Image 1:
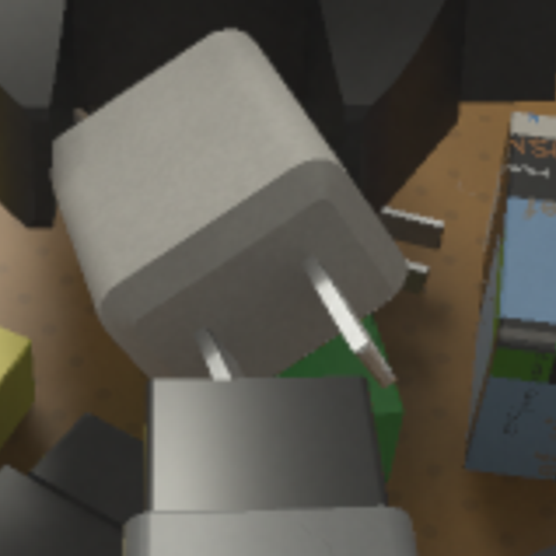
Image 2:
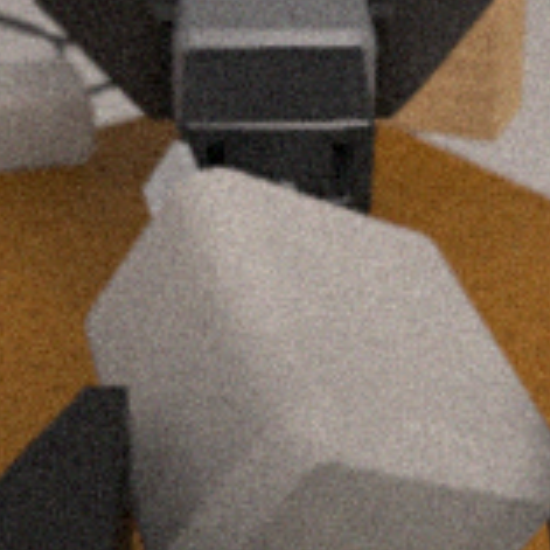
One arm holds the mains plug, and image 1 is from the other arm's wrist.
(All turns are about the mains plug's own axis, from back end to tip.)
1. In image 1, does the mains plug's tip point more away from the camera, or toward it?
Toward

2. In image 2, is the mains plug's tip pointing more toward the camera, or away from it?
Away

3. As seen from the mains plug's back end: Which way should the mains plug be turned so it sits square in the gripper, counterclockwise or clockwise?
Counterclockwise
